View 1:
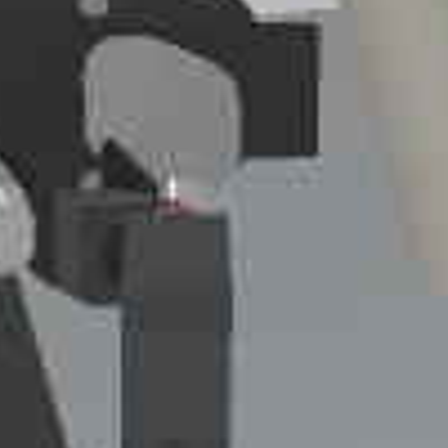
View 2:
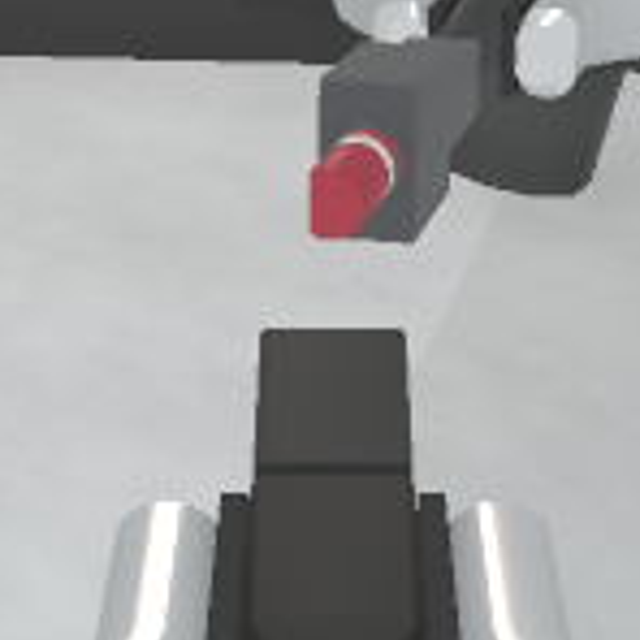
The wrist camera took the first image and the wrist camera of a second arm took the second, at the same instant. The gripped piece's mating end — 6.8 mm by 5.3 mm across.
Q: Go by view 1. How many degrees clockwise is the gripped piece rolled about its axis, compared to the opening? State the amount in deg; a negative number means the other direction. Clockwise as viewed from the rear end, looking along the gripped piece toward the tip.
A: 1
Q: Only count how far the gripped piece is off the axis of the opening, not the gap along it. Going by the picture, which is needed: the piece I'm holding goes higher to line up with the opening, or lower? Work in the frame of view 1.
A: lower
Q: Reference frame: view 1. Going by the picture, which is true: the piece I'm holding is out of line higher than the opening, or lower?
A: higher
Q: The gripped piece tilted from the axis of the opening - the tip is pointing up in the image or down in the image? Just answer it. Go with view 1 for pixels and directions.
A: Up
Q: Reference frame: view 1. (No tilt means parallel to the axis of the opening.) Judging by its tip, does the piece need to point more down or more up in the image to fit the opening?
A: down
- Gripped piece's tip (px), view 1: [176, 232]
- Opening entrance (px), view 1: [133, 254]
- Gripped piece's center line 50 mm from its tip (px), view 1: [175, 435]
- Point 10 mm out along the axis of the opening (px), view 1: [151, 260]
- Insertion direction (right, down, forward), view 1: [-0.23, -0.08, 0.97]
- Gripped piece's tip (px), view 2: [328, 205]
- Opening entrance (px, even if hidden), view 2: [333, 385]
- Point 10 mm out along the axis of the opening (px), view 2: [333, 316]
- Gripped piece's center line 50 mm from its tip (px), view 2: [427, 92]
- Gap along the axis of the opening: 22.1 mm
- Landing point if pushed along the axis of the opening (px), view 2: [328, 346]
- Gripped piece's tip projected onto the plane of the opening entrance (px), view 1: [135, 220]
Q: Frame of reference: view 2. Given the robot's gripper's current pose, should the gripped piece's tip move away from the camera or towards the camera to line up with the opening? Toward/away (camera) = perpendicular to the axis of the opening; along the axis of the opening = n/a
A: Away
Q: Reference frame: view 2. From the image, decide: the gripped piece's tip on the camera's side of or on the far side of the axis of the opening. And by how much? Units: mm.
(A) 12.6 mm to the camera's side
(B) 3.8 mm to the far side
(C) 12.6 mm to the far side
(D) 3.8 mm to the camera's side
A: D
